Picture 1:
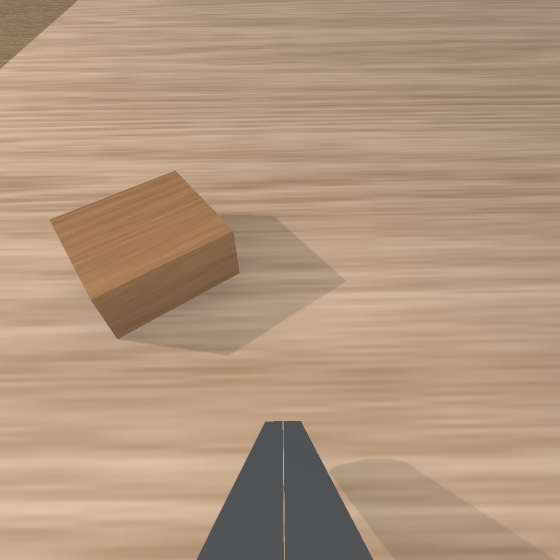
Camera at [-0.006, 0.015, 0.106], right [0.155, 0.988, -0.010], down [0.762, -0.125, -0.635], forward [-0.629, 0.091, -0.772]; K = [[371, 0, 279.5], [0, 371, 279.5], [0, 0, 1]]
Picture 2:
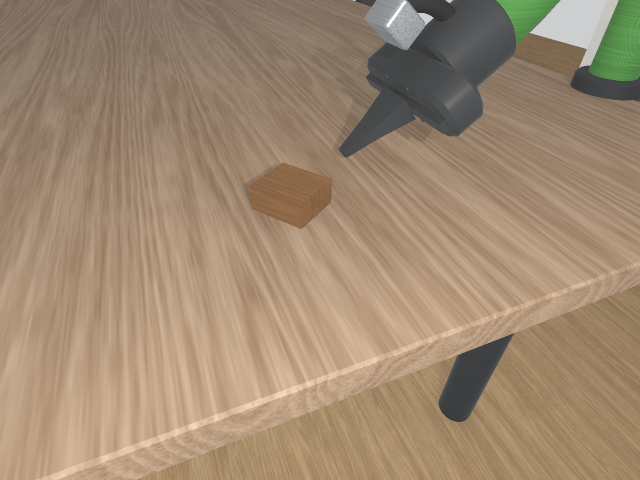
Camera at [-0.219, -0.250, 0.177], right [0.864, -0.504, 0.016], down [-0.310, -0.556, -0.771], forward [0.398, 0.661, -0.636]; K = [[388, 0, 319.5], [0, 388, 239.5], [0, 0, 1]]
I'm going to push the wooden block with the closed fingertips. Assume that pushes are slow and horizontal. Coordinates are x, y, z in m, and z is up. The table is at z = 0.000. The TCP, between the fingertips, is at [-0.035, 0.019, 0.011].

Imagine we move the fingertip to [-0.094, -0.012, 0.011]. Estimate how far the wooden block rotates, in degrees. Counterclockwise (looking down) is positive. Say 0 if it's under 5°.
0
